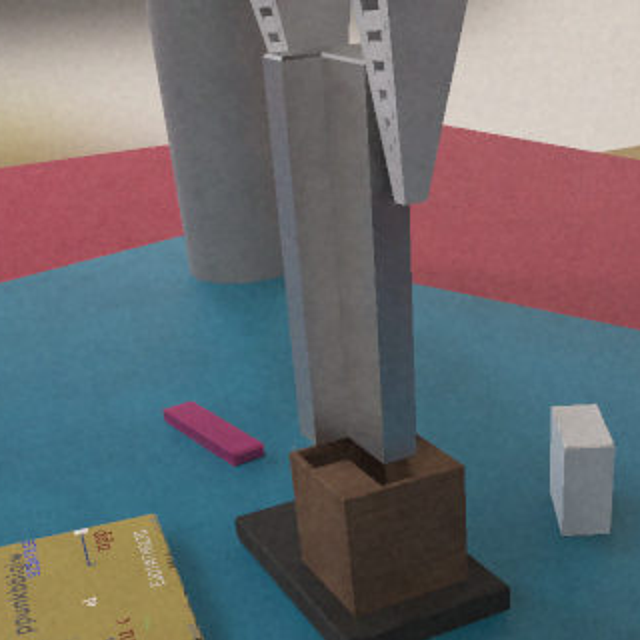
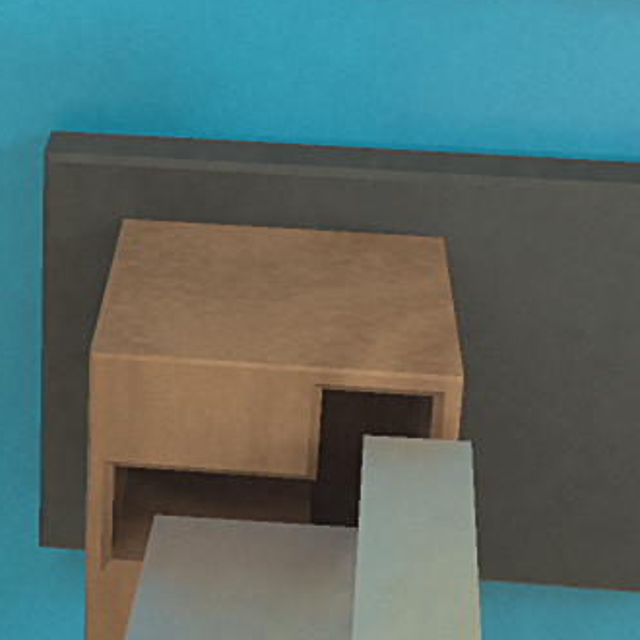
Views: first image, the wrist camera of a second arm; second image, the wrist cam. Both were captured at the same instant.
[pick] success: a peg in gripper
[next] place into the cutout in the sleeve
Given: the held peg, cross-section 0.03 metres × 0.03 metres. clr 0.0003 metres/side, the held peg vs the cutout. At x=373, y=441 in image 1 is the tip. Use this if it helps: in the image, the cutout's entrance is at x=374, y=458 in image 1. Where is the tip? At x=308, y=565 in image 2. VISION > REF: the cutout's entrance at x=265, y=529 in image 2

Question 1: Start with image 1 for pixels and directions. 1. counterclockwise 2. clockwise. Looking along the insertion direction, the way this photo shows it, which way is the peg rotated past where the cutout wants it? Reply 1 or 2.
1
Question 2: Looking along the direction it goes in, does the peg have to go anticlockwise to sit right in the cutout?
No
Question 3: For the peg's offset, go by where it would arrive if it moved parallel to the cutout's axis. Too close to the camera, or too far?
Too far.
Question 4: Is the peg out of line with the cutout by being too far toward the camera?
No
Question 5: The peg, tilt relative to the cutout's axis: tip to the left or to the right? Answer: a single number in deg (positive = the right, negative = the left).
-1
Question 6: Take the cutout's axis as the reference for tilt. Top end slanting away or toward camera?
toward
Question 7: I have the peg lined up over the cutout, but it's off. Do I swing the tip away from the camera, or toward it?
Toward the camera.
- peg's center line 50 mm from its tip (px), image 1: x=362, y=259
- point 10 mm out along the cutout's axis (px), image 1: x=371, y=424
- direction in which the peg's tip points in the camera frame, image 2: [0.16, -0.34, 0.93]
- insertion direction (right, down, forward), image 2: [0.12, -0.34, 0.93]
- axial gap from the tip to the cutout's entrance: 2.9 mm
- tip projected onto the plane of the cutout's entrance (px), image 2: x=308, y=550
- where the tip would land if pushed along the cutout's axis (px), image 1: x=373, y=450
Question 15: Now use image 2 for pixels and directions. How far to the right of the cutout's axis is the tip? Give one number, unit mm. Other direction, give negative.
4.3
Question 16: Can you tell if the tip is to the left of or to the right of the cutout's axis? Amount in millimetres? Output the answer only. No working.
right, 4.3 mm
